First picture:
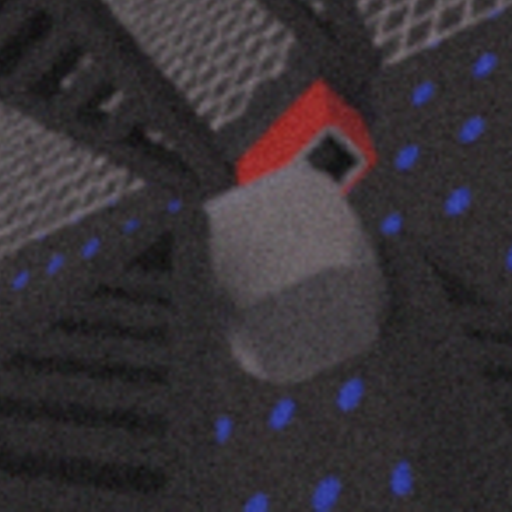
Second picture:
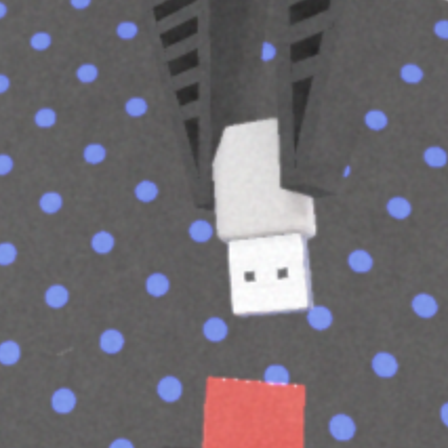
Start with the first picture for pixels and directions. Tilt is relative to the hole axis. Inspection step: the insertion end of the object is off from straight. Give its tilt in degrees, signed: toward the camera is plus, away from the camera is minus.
-4°
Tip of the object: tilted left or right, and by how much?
Left by 5°
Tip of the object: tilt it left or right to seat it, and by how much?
Right by 5°
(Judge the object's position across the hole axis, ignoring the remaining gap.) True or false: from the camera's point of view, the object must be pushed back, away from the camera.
True
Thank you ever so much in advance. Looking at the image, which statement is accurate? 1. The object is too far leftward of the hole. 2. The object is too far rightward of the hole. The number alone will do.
1
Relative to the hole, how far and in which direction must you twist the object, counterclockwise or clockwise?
Twist it 23° counterclockwise.
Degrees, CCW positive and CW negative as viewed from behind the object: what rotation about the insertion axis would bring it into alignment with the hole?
23°
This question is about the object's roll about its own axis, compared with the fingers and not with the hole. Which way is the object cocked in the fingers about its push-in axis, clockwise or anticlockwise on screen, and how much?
anticlockwise, 29°
